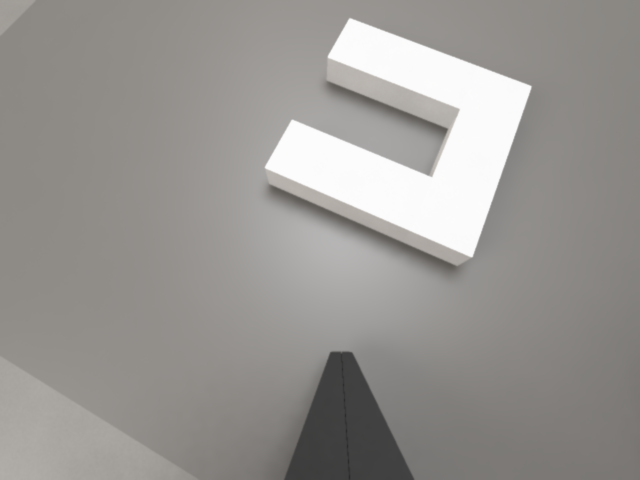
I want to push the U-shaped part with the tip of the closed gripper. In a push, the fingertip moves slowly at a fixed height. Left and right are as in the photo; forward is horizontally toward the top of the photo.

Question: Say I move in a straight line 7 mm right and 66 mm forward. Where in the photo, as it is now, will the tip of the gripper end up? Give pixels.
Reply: (355, 185)

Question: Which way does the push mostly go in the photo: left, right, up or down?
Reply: up

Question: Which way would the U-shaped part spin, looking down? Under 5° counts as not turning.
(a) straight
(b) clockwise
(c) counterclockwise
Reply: b

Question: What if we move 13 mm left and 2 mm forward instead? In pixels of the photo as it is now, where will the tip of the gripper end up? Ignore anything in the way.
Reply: (304, 351)

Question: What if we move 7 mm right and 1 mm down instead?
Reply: (360, 356)

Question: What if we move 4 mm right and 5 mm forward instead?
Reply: (351, 341)
